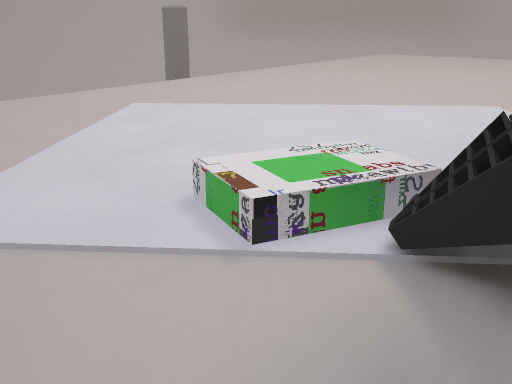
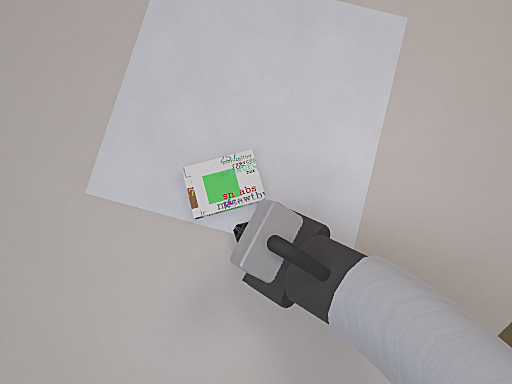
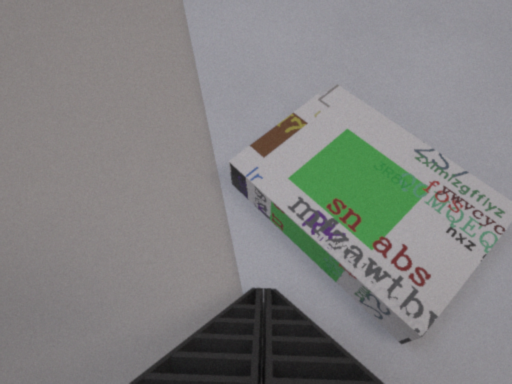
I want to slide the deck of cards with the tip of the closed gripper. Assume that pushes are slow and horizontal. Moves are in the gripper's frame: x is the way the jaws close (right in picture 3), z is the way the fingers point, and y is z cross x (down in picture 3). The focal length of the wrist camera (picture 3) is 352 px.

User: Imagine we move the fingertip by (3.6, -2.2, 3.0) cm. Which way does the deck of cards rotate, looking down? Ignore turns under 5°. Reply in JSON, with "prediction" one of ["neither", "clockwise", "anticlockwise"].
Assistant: {"prediction": "neither"}
